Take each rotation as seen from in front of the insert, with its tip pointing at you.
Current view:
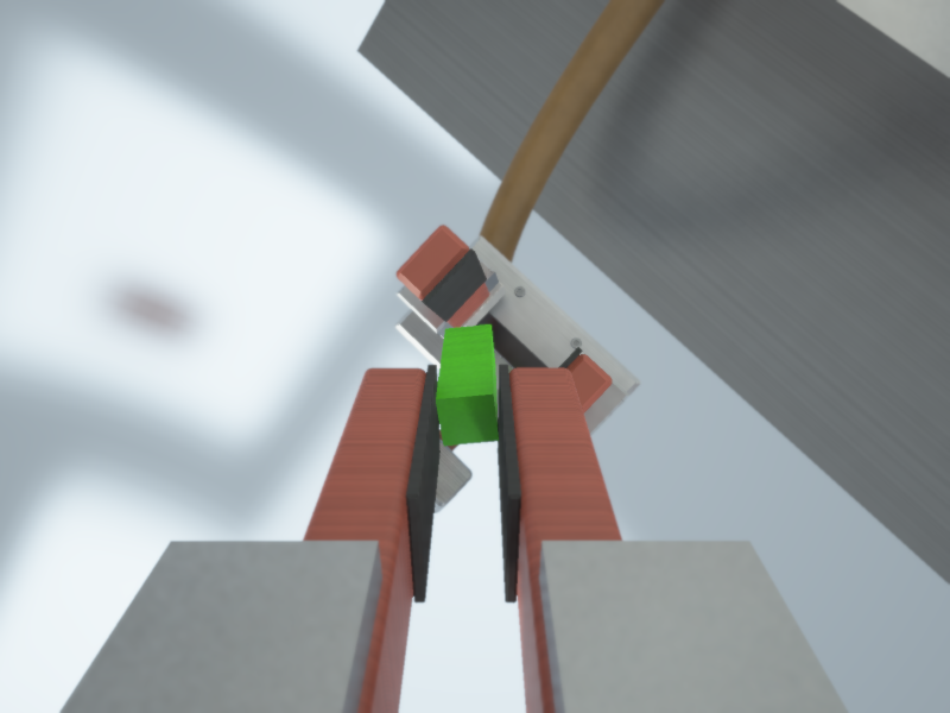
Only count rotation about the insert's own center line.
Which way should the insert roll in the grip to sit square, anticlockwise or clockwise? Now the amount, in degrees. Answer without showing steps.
6° anticlockwise

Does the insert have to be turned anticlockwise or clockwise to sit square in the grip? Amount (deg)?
6° anticlockwise
